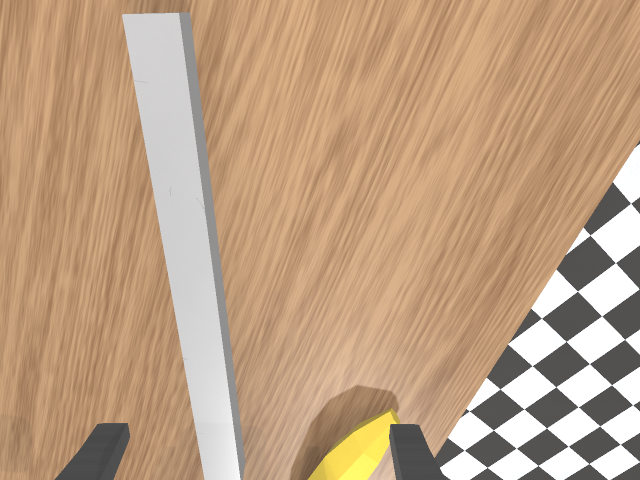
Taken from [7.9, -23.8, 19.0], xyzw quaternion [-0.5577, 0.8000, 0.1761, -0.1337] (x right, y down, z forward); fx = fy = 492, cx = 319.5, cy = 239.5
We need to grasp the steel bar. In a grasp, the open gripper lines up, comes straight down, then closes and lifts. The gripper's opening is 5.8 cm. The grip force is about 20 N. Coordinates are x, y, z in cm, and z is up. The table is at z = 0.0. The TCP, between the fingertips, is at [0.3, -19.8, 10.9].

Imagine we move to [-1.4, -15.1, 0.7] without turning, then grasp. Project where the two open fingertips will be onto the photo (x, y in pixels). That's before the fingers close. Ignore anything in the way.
[130, 303] and [263, 304]

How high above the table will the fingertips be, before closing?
0.7 cm

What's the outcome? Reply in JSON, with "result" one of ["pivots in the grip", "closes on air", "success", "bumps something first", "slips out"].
{"result": "success"}

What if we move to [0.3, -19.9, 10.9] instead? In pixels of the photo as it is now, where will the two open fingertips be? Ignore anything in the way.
[134, 426] and [394, 427]

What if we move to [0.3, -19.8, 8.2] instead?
[162, 351] and [375, 352]
